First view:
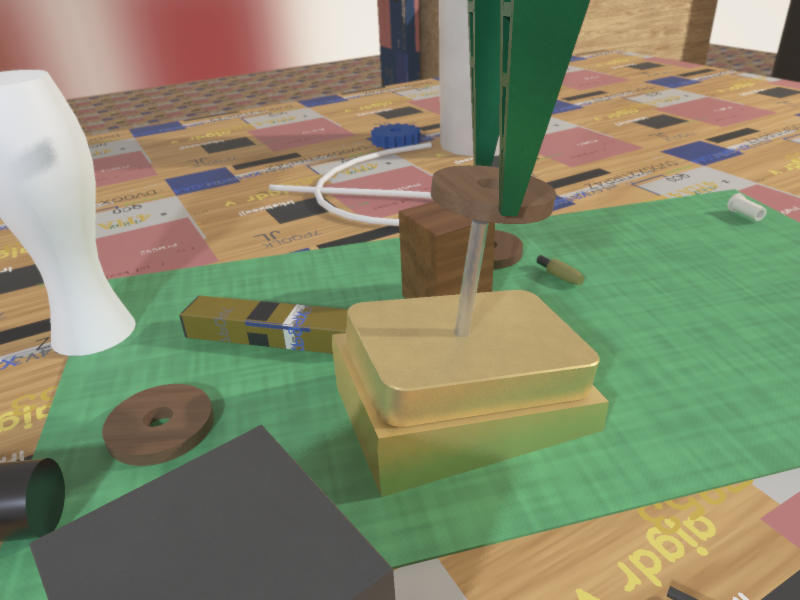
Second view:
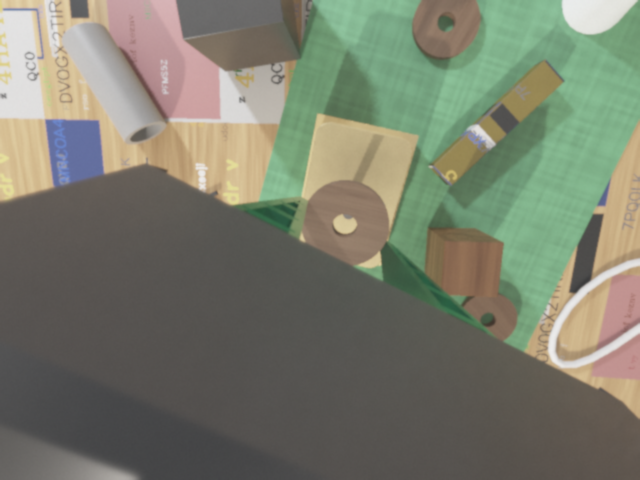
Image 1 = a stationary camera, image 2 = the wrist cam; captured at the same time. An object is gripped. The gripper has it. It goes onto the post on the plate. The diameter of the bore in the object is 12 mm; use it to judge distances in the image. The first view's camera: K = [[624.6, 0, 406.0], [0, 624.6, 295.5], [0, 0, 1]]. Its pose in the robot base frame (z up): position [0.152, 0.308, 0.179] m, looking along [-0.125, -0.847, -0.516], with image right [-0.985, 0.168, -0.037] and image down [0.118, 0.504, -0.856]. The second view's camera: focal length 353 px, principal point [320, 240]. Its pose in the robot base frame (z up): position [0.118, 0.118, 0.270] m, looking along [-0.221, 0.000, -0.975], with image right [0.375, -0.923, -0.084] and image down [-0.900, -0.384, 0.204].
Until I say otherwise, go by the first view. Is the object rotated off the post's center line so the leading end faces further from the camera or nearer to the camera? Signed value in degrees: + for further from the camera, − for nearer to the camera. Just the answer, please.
0
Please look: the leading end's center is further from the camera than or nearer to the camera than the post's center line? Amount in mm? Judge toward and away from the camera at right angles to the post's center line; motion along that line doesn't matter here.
0 mm
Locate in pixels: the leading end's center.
[491, 201]
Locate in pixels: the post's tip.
[480, 221]
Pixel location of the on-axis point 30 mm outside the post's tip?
[494, 137]
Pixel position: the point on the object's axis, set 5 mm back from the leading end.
[493, 187]
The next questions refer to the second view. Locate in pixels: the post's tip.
[348, 213]
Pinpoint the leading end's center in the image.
[345, 222]
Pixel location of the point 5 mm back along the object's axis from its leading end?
[344, 225]
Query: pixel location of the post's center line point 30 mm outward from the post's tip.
[345, 232]
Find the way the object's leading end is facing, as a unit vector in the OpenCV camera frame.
[0.11, -0.34, 0.93]
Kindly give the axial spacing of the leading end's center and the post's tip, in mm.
8 mm
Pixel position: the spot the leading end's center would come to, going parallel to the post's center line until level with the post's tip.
[345, 218]
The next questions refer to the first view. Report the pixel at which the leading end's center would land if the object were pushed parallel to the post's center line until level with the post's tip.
[487, 221]
